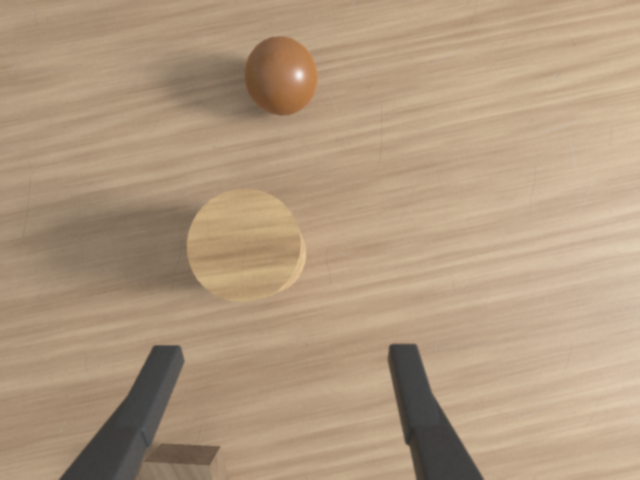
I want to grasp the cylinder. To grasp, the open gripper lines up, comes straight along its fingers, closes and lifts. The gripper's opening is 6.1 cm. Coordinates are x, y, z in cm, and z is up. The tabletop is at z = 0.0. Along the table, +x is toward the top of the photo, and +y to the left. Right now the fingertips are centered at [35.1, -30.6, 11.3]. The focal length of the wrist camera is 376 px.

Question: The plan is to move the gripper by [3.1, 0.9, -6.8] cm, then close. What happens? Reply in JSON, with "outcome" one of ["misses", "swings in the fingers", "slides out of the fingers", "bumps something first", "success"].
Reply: {"outcome": "bumps something first"}

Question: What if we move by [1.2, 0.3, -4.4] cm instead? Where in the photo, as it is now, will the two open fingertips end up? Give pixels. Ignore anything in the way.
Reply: [213, 302] and [359, 301]

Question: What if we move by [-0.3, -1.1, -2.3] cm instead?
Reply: [236, 349] and [406, 348]

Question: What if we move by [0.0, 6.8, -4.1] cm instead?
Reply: [53, 333] and [203, 332]

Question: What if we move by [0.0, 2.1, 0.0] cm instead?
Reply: [113, 353] and [317, 352]

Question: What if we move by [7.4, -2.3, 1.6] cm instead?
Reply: [255, 89] and [476, 88]

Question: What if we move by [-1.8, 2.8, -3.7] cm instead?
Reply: [145, 381] and [300, 380]

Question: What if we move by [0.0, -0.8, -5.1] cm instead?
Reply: [245, 330] and [385, 329]

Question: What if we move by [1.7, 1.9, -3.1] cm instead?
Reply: [166, 292] and [323, 291]
